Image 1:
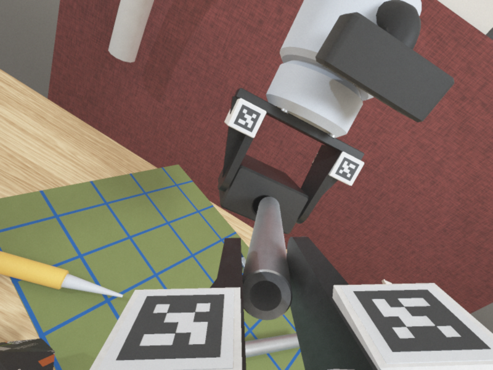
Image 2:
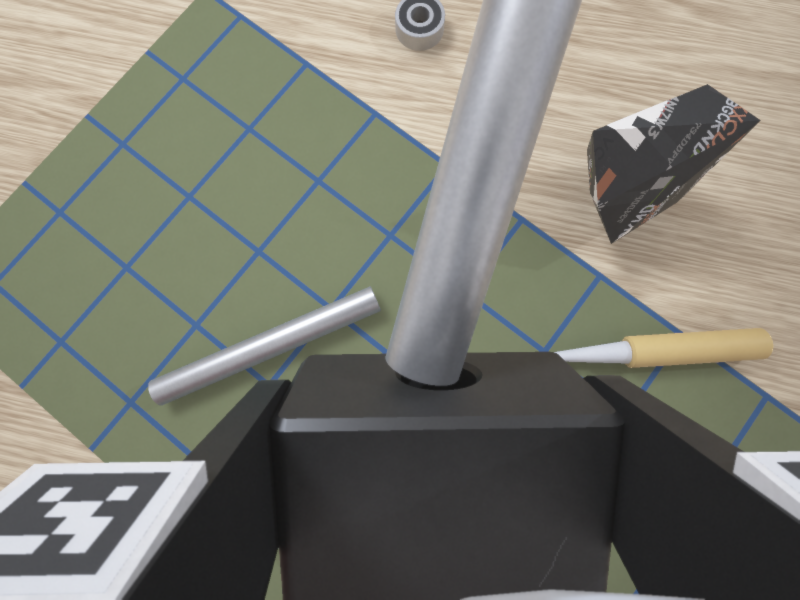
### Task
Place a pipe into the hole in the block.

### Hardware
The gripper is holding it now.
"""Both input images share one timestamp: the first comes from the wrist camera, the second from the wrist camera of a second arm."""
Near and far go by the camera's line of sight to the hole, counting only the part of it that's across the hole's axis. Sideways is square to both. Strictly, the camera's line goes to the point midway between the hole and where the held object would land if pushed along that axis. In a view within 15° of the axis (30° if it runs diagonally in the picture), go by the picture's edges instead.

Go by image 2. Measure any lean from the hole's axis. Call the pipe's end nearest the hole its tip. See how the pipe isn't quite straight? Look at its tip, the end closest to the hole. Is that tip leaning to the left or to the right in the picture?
Left

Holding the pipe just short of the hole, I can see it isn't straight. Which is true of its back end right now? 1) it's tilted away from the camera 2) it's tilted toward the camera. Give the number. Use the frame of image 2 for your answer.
2

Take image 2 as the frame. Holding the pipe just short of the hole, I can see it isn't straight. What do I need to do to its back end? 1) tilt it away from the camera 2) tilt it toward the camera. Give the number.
1

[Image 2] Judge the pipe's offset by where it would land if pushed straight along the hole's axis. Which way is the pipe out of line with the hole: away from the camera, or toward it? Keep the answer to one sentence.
It is out of line toward the camera.

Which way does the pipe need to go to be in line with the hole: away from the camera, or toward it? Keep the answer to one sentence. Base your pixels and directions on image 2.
It needs to go away from the camera.

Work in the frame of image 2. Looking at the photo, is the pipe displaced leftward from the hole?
Yes

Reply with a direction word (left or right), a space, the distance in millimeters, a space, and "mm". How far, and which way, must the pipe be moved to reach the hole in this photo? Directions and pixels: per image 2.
right 2.9 mm

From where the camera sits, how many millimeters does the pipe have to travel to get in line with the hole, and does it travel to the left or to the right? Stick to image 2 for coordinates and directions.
2.9 mm, to the right
